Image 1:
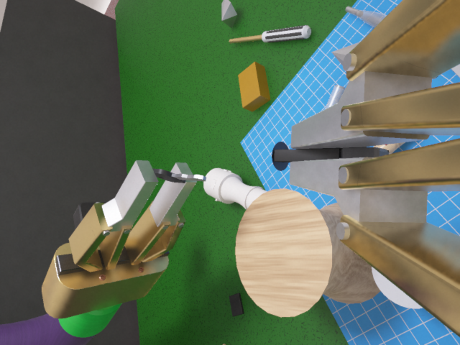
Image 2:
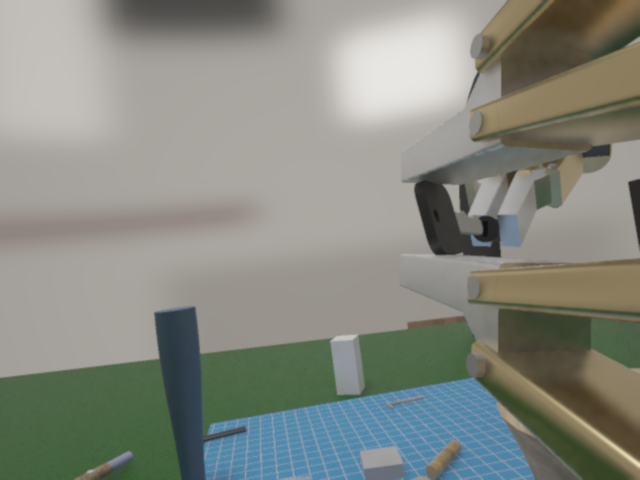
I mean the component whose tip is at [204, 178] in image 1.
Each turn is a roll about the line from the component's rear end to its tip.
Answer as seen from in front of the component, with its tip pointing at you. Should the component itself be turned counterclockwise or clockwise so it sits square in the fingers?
counterclockwise

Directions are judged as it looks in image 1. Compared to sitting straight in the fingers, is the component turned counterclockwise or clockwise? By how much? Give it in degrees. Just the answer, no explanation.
clockwise, 17°

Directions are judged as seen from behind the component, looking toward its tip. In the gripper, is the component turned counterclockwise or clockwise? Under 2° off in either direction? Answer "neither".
counterclockwise
